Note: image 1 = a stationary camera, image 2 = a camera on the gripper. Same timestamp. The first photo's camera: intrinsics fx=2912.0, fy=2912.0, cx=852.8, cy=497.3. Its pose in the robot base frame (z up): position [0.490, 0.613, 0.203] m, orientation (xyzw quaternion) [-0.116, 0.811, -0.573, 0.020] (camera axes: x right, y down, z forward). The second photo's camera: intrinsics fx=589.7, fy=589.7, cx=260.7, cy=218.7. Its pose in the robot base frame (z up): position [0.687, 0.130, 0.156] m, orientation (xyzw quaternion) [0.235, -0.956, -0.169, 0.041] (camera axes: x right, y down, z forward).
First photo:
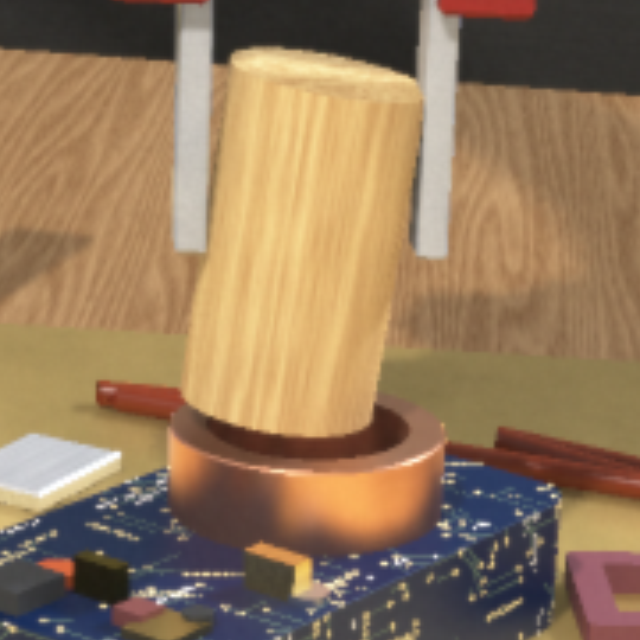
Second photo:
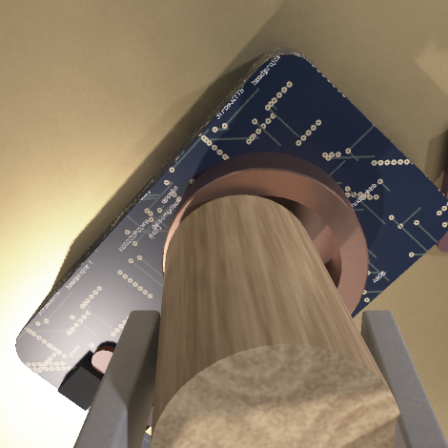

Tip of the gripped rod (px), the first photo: (276, 402)
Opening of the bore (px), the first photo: (309, 425)
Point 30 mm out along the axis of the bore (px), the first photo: (315, 252)
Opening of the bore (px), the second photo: (265, 268)
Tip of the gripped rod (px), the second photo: (240, 265)
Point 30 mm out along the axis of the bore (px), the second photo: (266, 342)
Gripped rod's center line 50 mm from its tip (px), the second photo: (272, 421)
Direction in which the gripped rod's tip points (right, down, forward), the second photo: [-0.12, -0.34, 0.93]
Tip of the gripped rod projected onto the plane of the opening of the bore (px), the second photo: (240, 259)
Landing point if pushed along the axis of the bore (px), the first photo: (275, 420)
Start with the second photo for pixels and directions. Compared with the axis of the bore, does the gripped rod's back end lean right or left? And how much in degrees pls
Right, 7°
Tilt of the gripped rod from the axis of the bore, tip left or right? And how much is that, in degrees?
Left, 7°
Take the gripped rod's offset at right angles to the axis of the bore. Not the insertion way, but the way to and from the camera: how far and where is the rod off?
2 mm too close to the camera
